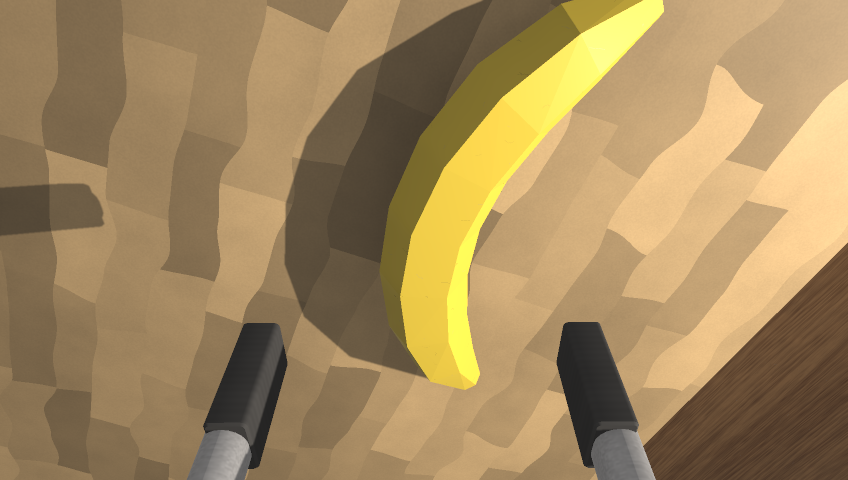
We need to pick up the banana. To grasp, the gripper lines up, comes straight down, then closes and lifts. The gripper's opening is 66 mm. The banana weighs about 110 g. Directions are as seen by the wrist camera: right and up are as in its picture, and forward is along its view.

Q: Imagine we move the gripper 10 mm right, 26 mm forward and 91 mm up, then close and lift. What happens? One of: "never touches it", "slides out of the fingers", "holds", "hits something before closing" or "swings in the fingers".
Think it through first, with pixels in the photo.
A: Open fingertips: (340, 12) and (569, 10)
Their height above the table: 18 mm
Way in: a finger hits the banana at (574, 40).
Answer: hits something before closing

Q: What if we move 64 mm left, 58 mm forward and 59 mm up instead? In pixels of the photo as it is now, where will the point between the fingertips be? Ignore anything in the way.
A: (237, 142)

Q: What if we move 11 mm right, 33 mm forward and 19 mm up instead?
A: (457, 260)
